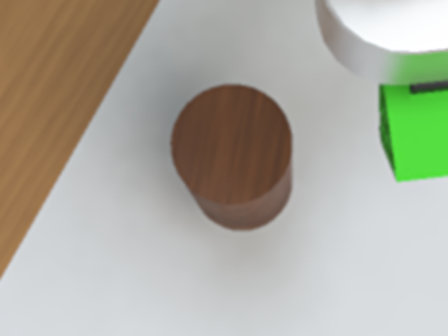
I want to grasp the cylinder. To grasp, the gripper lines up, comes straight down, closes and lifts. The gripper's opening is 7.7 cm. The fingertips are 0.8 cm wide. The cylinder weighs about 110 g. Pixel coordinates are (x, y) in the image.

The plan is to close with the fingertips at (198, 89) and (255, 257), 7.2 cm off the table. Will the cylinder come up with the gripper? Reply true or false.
true
